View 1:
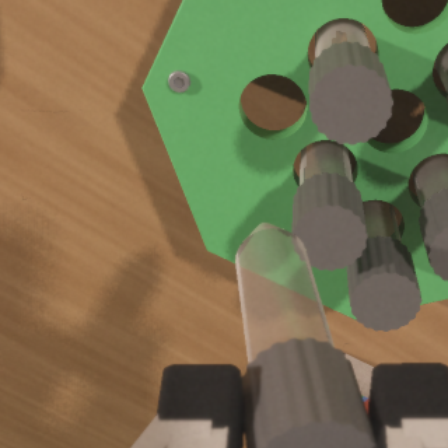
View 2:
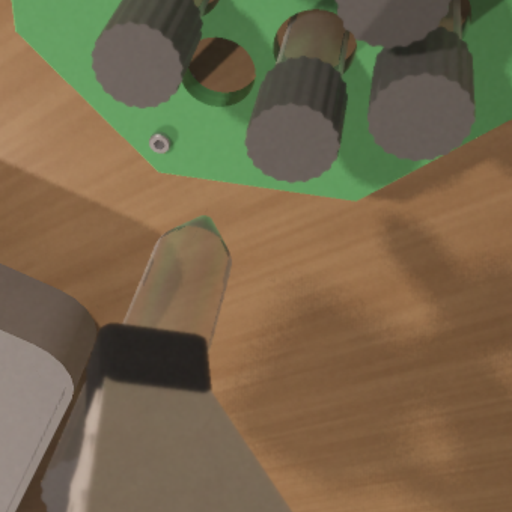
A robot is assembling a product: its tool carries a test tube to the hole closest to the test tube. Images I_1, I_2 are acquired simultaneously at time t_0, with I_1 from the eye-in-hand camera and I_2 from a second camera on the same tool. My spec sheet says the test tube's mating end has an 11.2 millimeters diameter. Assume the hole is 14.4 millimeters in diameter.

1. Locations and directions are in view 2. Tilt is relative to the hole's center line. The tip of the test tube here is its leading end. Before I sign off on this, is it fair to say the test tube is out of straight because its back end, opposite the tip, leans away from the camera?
No
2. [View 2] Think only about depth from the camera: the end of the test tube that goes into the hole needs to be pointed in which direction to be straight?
Toward the camera
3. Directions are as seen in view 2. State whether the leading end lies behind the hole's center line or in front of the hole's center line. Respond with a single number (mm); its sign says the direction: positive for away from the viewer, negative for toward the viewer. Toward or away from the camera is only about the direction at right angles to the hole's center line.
0
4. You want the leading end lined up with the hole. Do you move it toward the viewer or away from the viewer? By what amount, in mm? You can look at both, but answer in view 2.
0 mm
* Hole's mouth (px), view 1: (272, 107)
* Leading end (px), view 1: (265, 229)
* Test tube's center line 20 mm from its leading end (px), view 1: (278, 294)
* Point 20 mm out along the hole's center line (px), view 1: (269, 144)
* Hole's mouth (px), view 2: (217, 73)
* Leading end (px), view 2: (204, 223)
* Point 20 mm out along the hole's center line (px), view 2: (194, 131)
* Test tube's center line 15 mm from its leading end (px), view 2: (185, 279)
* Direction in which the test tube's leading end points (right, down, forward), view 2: [0.26, -0.57, 0.78]
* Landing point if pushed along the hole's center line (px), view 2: (249, 85)
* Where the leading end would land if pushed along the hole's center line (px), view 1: (273, 136)
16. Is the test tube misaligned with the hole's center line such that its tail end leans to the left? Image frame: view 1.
No
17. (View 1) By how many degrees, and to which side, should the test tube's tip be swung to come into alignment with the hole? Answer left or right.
8 degrees, right
